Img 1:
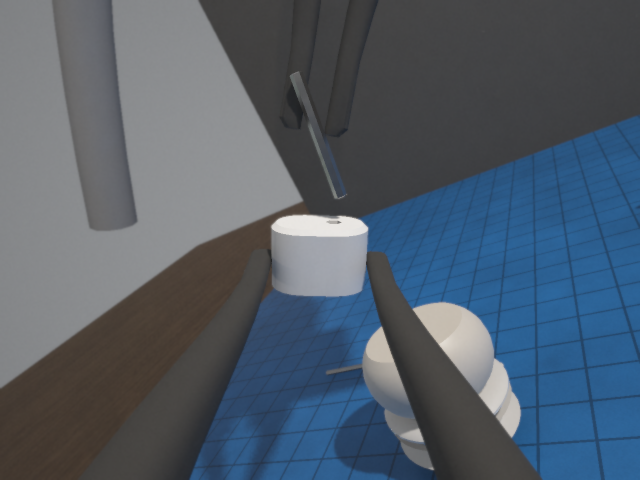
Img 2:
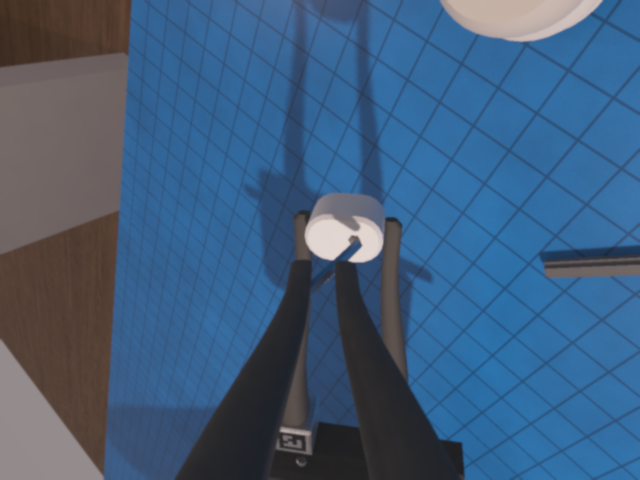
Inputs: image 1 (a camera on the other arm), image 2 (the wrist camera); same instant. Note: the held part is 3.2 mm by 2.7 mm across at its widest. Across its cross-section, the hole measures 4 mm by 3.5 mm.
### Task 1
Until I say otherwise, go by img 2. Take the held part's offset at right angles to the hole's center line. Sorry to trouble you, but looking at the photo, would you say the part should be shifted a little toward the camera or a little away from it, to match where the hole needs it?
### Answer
away
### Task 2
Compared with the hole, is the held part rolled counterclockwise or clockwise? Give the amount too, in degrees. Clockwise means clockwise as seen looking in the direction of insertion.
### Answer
1 degree counterclockwise
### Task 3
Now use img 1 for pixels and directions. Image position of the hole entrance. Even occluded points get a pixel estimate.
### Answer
(333, 222)
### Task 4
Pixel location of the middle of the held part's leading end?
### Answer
(340, 196)
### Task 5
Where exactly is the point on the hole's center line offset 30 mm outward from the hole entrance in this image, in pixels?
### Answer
(337, 94)
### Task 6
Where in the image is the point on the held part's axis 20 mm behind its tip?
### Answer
(312, 118)
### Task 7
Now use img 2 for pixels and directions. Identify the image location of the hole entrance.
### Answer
(354, 240)
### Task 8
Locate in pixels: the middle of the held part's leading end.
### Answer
(358, 244)
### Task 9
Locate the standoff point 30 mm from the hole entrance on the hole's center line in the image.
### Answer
(340, 303)
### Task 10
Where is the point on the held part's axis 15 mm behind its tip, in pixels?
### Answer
(331, 269)
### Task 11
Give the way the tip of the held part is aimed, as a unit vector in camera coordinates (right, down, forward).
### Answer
[0.52, -0.43, 0.74]
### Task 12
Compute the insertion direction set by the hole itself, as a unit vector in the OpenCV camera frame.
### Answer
[0.17, -0.51, 0.84]
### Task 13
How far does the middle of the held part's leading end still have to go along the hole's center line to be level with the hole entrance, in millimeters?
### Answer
6 mm
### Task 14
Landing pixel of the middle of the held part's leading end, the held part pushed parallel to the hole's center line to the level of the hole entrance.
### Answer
(360, 233)
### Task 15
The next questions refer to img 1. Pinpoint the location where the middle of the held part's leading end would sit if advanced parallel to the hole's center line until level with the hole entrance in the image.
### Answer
(340, 219)
